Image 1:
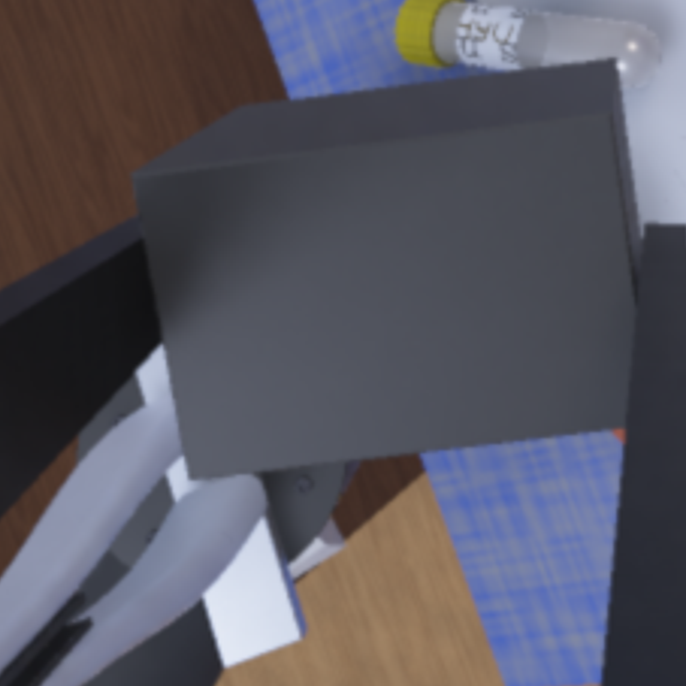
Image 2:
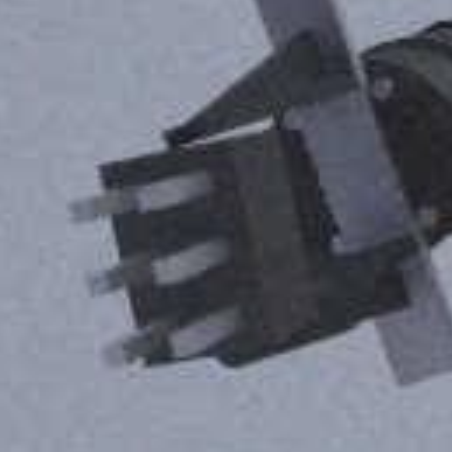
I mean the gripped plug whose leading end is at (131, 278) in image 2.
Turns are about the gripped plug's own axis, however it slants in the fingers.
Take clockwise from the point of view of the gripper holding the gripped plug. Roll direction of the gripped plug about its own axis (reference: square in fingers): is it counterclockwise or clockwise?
Counterclockwise
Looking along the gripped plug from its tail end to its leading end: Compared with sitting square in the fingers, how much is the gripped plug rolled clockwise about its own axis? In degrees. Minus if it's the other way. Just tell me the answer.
-7
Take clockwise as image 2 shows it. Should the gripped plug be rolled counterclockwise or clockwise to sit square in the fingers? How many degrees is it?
7 degrees counterclockwise
